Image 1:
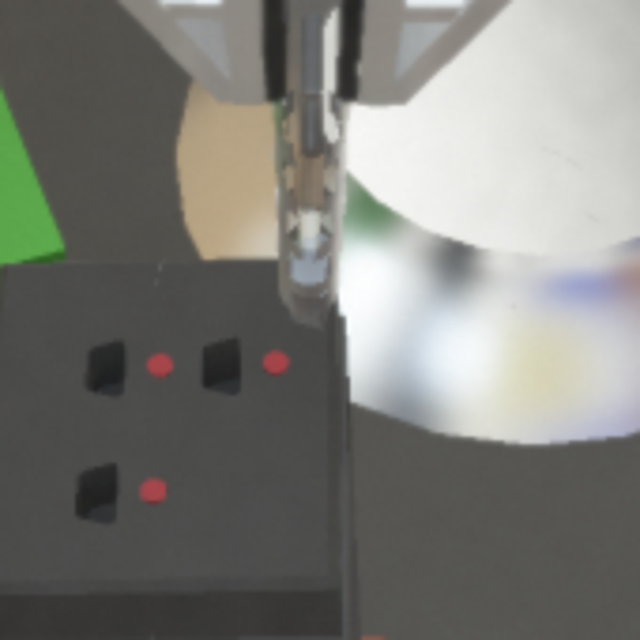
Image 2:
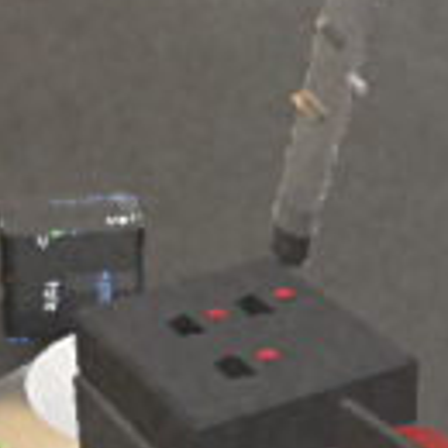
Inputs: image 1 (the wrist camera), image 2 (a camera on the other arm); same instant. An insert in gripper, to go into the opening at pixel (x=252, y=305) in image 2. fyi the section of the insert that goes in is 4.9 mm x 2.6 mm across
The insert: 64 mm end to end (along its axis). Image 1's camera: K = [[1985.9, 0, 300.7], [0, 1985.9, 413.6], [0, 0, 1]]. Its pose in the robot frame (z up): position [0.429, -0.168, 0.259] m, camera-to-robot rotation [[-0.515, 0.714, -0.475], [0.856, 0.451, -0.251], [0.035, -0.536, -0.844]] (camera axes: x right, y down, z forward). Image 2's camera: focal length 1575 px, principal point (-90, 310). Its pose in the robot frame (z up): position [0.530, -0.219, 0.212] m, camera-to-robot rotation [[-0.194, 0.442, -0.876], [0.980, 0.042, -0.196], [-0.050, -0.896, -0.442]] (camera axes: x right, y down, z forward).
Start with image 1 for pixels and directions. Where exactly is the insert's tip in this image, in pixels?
(308, 300)
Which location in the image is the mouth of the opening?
(221, 366)
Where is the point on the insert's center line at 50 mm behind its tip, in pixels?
(312, 29)
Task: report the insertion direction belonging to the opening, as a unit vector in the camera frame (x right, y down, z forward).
[0.05, 0.54, 0.84]
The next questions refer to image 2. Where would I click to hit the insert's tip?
(285, 256)
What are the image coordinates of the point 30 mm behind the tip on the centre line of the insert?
(337, 54)
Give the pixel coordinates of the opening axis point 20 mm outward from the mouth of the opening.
(248, 153)
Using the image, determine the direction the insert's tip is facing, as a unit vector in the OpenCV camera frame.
[-0.03, 0.72, 0.69]
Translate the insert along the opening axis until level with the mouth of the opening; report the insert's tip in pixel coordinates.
(285, 276)
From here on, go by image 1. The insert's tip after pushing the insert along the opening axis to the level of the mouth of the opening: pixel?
(310, 321)
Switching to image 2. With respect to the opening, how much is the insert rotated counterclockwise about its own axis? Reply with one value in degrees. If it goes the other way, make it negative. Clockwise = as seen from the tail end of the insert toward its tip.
-0.8
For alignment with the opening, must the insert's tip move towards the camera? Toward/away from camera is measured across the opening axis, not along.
yes
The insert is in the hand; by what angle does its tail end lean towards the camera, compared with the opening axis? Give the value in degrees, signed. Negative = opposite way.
14.6
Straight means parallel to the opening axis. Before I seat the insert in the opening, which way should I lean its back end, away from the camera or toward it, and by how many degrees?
Away from the camera, by 14.6 degrees.
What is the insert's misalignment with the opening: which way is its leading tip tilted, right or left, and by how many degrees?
Left, 11.4 degrees
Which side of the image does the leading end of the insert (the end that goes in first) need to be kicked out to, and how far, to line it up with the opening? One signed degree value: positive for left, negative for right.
-11.4°
